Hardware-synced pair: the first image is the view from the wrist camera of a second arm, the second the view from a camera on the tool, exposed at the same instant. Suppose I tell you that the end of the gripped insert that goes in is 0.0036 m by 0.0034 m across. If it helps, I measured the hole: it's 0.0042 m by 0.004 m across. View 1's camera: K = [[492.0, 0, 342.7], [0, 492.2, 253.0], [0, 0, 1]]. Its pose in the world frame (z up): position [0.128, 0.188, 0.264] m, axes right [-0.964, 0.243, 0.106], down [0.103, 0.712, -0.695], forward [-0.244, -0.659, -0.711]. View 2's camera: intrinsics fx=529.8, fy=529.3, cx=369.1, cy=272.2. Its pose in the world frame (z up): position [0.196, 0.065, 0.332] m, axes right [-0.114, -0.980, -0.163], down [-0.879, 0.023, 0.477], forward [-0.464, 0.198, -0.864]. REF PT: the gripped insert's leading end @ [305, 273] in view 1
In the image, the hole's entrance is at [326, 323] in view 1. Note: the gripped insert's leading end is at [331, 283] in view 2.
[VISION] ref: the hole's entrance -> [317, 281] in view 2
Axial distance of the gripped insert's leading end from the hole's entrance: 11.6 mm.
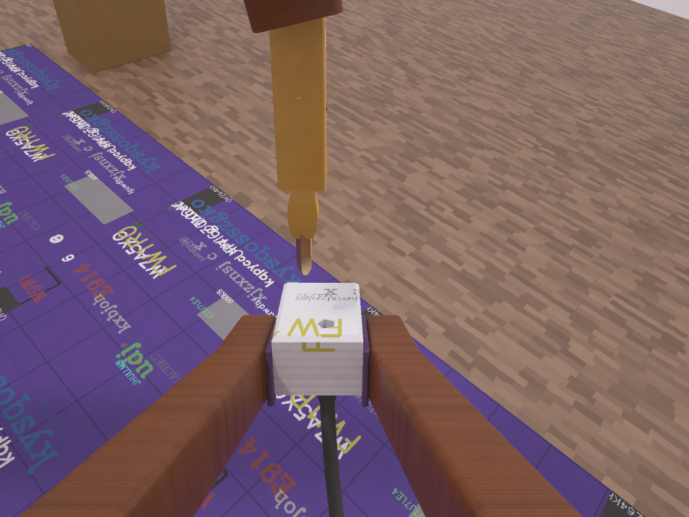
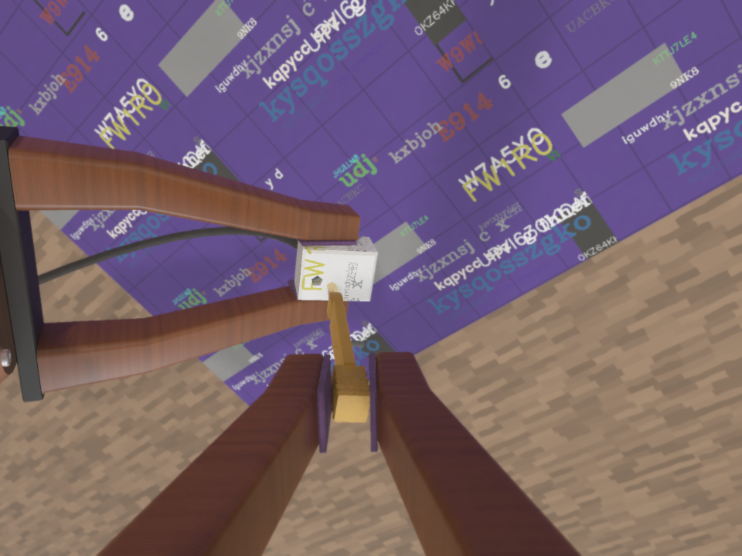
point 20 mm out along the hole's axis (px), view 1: [325, 244]
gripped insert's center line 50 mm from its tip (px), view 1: [297, 36]
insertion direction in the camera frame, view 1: [-0.01, 0.91, 0.41]
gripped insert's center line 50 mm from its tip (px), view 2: [346, 370]
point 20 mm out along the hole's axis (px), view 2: [324, 308]
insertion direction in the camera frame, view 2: [-0.22, -0.43, 0.87]
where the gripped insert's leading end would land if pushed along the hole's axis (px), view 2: [326, 269]
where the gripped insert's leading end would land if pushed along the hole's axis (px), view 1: [306, 316]

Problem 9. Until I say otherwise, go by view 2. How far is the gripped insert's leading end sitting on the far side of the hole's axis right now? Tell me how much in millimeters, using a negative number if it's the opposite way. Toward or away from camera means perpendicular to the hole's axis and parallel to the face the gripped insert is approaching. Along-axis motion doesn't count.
-3.4

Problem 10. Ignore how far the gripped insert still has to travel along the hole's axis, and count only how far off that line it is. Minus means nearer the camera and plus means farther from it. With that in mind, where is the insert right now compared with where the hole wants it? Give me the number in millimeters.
-3.4 mm

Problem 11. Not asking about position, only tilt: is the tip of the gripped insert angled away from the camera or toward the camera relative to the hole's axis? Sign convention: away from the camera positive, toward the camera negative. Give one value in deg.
1

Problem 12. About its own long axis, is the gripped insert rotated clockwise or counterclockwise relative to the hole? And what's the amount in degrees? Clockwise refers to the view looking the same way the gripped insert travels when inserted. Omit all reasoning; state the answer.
clockwise, 1°

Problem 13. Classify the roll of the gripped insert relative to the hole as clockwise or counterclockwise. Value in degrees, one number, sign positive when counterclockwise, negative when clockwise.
-1

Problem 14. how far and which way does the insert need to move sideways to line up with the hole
4.5 mm left

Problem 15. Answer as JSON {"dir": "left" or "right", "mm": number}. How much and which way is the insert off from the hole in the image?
{"dir": "right", "mm": 4.5}

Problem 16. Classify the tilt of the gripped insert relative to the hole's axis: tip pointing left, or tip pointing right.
right

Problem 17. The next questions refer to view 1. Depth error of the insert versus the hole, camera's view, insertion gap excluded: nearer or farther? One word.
farther
